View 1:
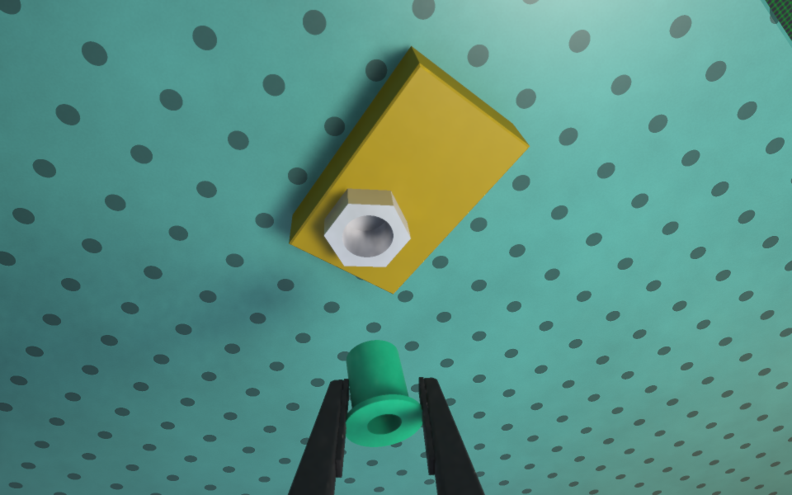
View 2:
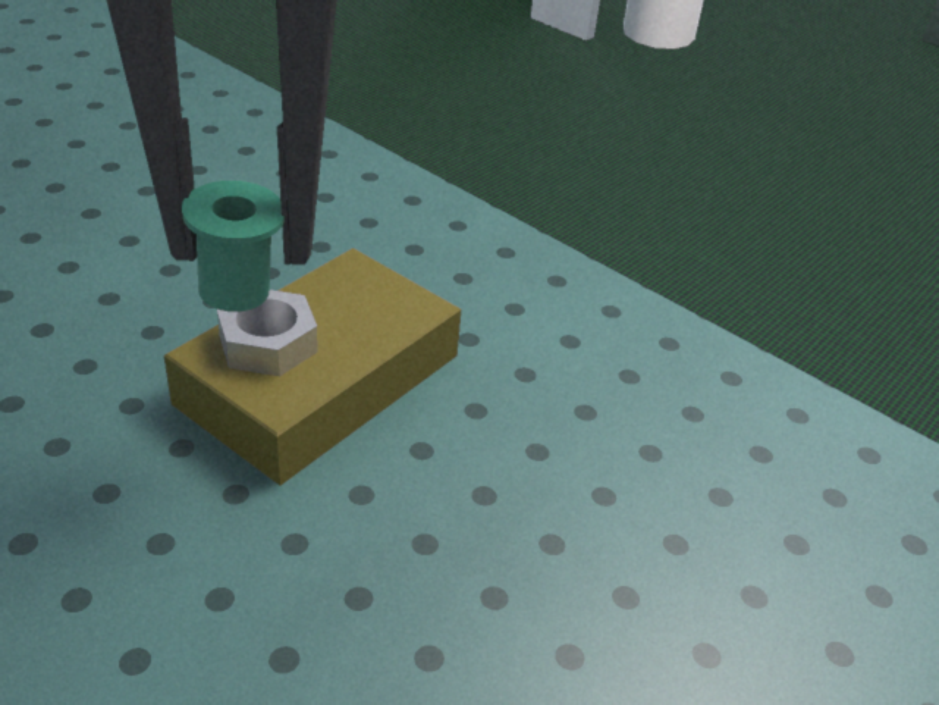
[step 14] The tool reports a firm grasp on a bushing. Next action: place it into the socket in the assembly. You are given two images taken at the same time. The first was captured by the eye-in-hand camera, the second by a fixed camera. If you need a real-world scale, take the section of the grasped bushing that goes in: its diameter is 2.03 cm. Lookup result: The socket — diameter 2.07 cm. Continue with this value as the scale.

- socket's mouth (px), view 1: (367, 237)
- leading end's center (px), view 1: (372, 358)
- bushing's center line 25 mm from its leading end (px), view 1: (382, 415)
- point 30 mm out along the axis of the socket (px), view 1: (372, 286)
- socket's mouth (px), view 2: (266, 317)
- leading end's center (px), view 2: (234, 289)
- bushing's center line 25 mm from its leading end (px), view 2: (234, 218)
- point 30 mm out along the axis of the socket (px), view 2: (261, 244)
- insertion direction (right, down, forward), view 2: [-0.08, 0.76, 0.64]
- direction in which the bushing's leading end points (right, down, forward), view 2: [-0.16, 0.74, 0.66]
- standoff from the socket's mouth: 35 mm
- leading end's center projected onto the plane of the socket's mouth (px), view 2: (242, 379)
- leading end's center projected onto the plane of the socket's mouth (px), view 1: (367, 295)

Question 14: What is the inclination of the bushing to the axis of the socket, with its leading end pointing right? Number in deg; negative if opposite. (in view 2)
-4.0

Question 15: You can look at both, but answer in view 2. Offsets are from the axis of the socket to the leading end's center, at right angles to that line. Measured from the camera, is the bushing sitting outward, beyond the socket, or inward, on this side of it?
Inward

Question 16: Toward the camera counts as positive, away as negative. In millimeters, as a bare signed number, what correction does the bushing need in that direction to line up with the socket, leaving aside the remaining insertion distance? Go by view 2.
-30

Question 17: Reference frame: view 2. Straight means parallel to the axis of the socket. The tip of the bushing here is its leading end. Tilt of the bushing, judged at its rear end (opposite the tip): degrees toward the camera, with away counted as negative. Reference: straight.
2.5°

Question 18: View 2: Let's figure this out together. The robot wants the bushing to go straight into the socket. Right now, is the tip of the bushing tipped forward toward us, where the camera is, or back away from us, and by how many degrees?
Back away from us, 2.5 degrees.

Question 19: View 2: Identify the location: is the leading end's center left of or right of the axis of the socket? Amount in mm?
left, 9 mm

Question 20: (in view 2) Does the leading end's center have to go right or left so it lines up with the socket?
right

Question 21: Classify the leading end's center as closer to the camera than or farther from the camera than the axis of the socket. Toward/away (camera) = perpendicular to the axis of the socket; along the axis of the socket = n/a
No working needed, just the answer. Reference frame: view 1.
farther
